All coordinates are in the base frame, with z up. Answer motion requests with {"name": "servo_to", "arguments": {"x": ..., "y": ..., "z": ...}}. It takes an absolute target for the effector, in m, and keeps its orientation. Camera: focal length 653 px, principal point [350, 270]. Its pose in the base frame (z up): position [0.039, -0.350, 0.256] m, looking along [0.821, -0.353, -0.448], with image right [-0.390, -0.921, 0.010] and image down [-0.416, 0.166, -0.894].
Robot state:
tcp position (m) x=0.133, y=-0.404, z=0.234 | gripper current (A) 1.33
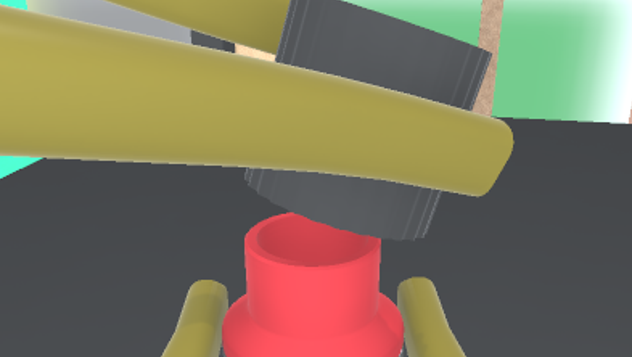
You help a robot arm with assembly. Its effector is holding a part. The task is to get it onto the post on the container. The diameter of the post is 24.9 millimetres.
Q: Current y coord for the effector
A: -0.404
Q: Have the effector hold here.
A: {"name": "servo_to", "arguments": {"x": 0.133, "y": -0.404, "z": 0.234}}
